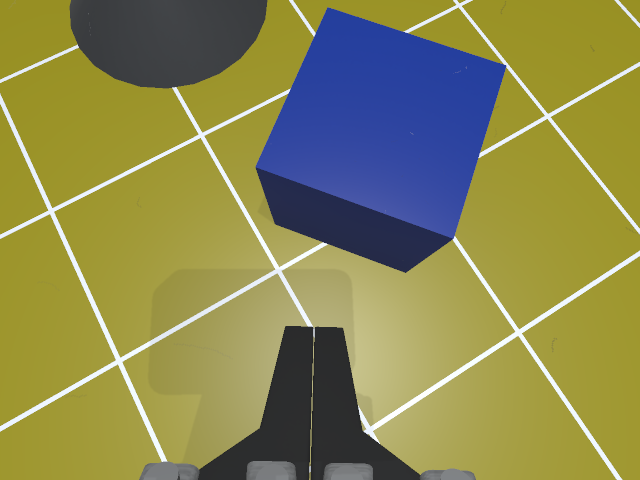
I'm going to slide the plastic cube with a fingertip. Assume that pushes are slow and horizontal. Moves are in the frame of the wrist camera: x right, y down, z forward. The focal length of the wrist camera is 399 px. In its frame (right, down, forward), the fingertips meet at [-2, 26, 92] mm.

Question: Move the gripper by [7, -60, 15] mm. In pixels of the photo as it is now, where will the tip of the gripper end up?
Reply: [339, 115]

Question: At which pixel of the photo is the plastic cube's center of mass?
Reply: [371, 157]

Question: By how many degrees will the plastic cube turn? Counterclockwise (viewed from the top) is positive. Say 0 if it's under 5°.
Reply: -24

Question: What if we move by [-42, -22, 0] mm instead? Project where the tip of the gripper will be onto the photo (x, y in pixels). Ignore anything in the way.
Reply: [130, 256]
